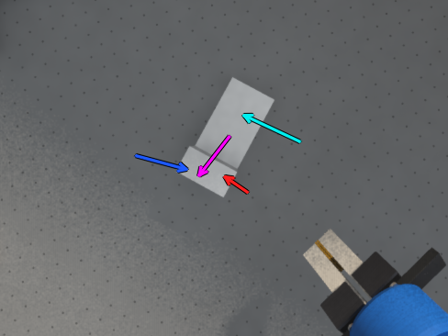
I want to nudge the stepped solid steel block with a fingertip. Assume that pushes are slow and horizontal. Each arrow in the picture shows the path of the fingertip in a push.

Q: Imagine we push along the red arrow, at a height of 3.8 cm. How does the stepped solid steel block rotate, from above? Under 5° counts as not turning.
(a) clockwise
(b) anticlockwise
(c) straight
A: a
